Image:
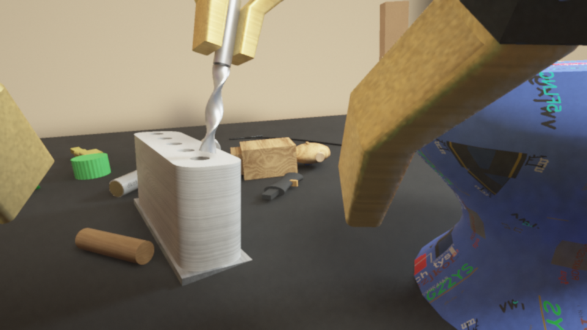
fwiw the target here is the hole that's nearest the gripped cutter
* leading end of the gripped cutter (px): (207, 152)
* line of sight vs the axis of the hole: 78.4 degrees
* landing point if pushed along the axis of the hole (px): (207, 157)

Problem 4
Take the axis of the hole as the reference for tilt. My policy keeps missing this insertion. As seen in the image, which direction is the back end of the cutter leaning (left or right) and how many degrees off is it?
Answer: Right, 10.4 degrees

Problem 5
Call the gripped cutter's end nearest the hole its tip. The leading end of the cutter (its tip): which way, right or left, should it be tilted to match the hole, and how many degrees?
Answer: Right, 10.4°
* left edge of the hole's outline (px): (189, 158)
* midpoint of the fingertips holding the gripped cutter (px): (222, 54)

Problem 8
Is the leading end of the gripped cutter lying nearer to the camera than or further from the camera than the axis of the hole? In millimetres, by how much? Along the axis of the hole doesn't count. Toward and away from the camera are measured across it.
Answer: Unclear from this view: probably between 3 mm nearer and 7 mm further. A closer look or another angle would help.
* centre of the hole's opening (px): (199, 158)

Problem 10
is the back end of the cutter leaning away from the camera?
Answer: yes
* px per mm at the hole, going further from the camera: 0.4
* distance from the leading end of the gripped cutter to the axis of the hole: 4 mm
